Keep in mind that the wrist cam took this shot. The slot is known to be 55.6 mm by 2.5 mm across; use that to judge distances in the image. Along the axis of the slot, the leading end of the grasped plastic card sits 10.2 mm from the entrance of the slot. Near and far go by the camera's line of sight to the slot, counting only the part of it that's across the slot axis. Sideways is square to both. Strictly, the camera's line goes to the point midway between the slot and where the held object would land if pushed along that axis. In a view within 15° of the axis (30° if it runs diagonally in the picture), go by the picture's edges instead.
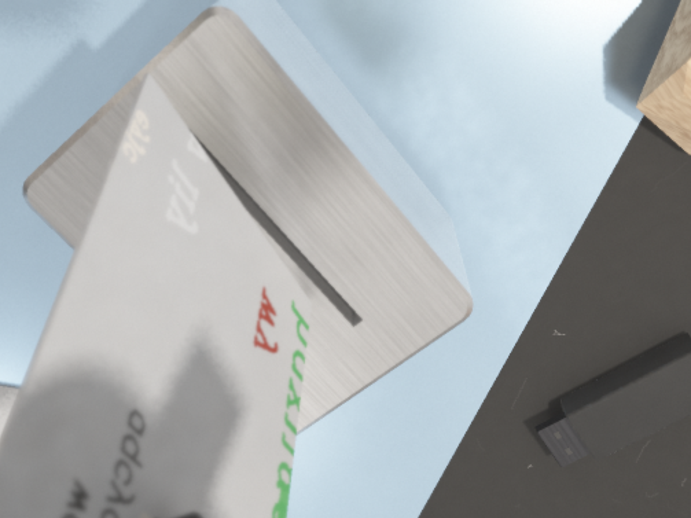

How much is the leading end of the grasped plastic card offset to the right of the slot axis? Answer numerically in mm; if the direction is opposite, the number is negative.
-5.2
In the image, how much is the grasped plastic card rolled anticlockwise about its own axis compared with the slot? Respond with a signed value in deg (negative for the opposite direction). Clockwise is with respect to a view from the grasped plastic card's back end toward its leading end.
-16
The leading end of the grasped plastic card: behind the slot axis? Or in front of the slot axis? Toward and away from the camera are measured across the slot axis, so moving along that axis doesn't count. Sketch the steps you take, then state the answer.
Leading end at (238, 202), slot at (263, 220)
Gap along the axis ≈ 10.2 mm
Pushed straight in, it lands at (246, 184)
Its miss has a component of 27.4 px toward the viewer
Scale that way ≈ 5.14 px/mm
Offset = 27.4 / 5.14 = 5.3 mm
So: In front
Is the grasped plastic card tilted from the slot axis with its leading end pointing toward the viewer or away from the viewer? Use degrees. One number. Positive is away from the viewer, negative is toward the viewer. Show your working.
If it were straight, the grasped plastic card would be seen about 21° from end-on
It's seen about 42° from end-on
Its back end leans 42 - 21 = 21° away from the viewer, so its leading end points toward the viewer
So: -21
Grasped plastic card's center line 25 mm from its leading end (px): (214, 310)
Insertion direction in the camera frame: [0.03, -0.47, 0.88]
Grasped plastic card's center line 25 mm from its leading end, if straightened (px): (214, 259)
